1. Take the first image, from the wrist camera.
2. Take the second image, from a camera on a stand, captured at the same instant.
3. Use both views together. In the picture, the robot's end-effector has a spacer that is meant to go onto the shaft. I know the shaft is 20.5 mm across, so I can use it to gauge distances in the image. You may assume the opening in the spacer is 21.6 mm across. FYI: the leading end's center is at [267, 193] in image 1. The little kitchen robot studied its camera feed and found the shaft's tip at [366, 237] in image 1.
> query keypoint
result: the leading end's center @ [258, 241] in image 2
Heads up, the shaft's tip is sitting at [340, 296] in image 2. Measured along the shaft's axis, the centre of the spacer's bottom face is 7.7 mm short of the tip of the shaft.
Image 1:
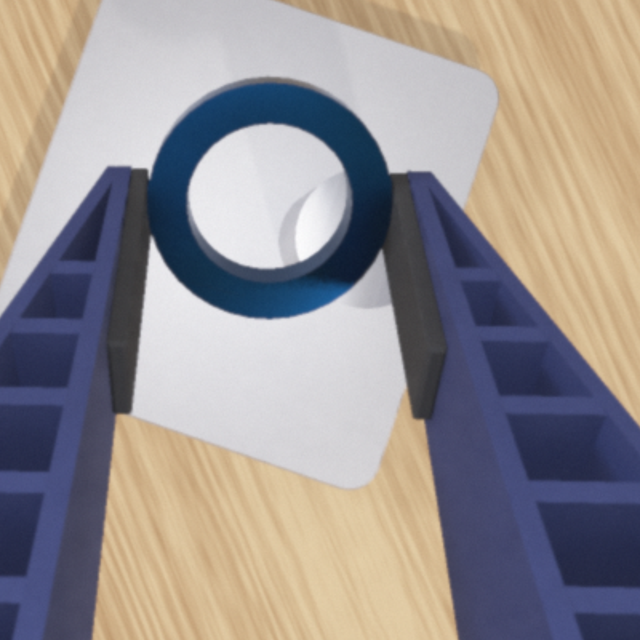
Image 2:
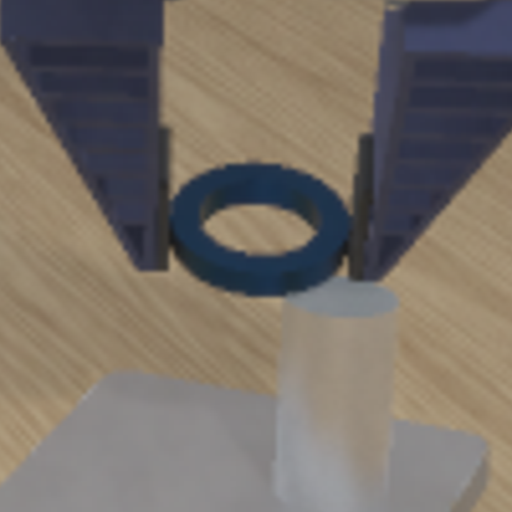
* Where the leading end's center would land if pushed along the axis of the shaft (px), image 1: [264, 197]
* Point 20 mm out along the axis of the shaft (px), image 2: [346, 192]
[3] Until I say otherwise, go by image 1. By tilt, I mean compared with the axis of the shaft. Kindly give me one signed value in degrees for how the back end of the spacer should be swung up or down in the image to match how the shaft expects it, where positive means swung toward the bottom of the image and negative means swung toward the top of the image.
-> -19°
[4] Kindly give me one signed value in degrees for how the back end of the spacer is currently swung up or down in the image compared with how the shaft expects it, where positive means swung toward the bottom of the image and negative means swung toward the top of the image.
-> +19°
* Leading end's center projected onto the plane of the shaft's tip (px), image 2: [256, 281]
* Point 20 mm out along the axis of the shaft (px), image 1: [392, 234]
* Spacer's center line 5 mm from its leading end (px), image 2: [259, 220]
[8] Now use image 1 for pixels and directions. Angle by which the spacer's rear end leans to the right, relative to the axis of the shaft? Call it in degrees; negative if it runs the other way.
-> -1
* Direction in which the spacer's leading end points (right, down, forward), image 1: [0.01, -0.27, 0.96]
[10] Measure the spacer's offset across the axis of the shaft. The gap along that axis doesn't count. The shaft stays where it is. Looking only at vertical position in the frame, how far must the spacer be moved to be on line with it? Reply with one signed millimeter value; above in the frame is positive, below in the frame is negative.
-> -6 mm
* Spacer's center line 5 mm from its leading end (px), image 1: [269, 203]
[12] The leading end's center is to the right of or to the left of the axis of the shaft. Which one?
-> Left
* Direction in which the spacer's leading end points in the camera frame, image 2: [0.06, 0.85, 0.53]
